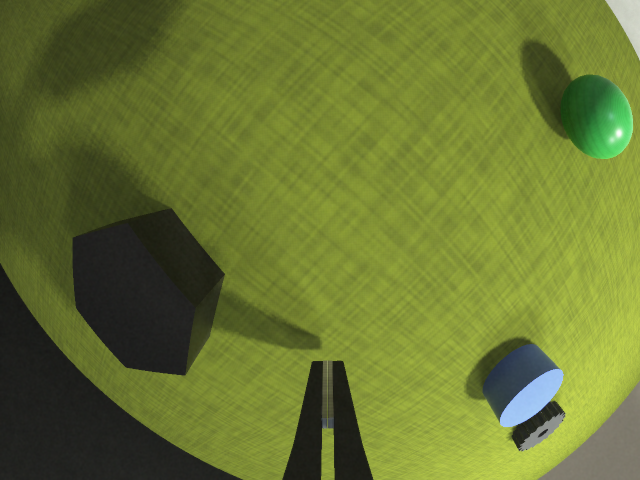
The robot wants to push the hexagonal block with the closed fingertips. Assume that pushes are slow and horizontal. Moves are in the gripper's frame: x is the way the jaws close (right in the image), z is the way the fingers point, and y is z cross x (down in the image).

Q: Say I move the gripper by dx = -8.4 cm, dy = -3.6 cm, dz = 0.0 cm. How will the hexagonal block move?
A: It slides along with almost no turn.
